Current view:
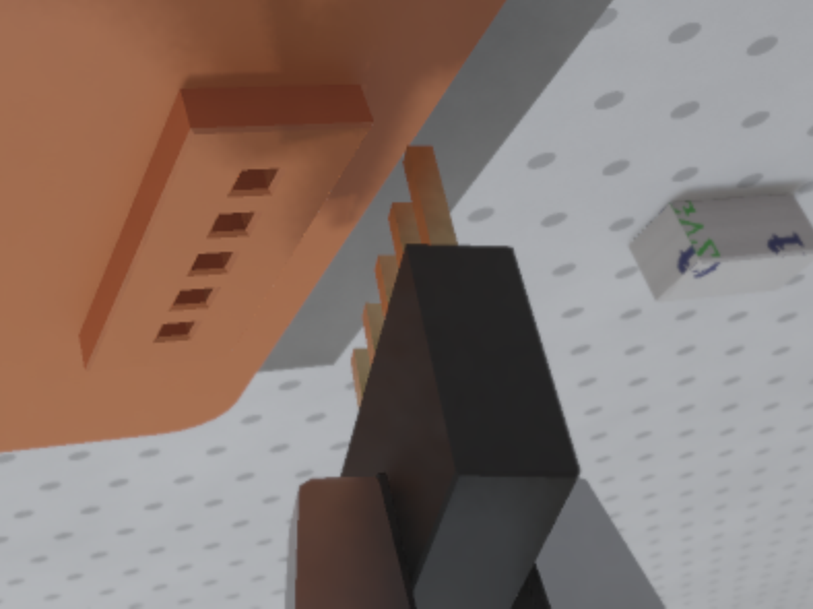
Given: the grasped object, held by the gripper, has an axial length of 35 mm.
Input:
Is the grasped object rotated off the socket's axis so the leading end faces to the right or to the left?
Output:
right
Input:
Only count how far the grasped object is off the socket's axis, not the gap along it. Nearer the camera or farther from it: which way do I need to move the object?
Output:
Farther from it.
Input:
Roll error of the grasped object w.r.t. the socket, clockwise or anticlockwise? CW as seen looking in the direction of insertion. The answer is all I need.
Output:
anticlockwise
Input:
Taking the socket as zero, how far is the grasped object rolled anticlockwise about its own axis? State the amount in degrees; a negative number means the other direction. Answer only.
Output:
9
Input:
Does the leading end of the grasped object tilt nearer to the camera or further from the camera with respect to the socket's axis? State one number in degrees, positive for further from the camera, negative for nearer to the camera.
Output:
13
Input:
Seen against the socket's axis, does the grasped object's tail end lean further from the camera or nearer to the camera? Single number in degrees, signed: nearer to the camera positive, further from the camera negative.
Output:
13
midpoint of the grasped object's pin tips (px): (387, 262)
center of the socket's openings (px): (213, 263)
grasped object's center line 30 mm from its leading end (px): (446, 551)
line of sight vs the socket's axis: 64 deg
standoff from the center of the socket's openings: 6 mm
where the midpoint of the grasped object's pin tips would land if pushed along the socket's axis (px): (370, 211)
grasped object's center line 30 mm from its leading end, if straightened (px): (497, 571)
